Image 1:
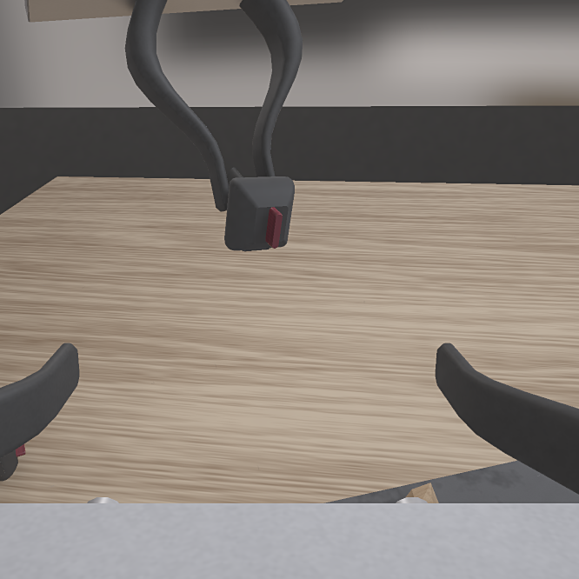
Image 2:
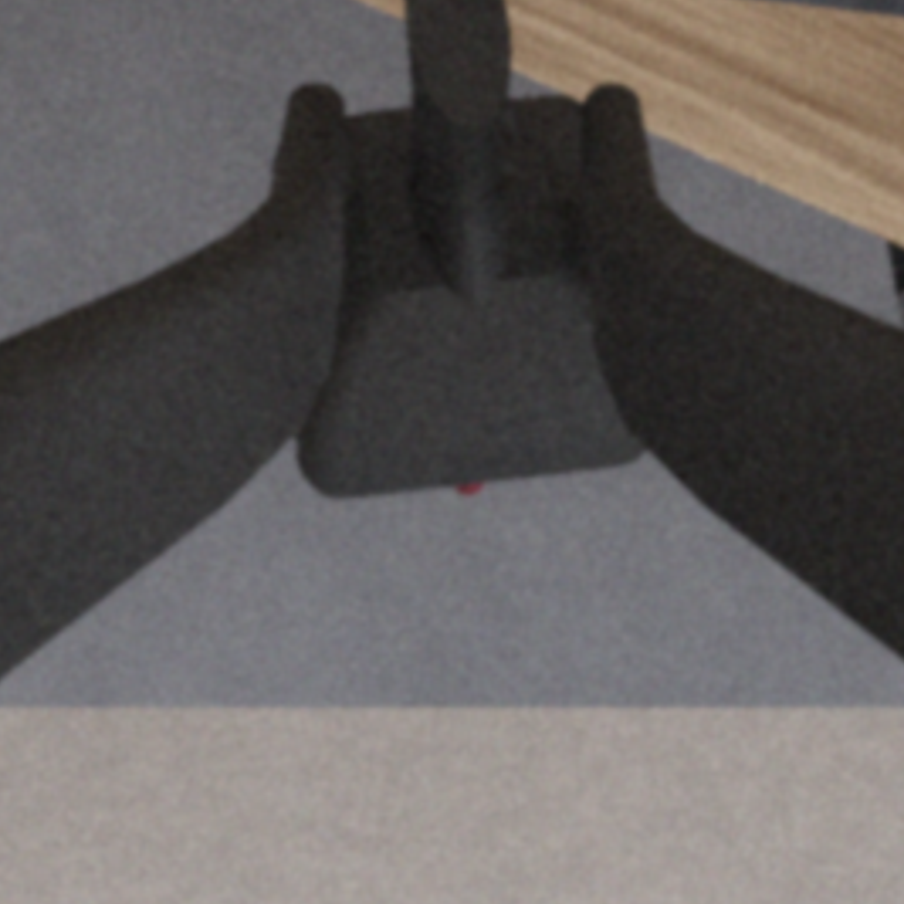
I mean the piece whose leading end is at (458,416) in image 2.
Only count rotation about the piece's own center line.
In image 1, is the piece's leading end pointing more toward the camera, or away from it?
toward
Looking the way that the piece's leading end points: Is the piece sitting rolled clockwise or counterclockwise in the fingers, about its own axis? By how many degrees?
counterclockwise, 7 degrees
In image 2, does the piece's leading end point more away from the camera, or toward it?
away
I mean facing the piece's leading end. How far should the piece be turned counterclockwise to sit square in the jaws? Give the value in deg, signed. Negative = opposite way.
7
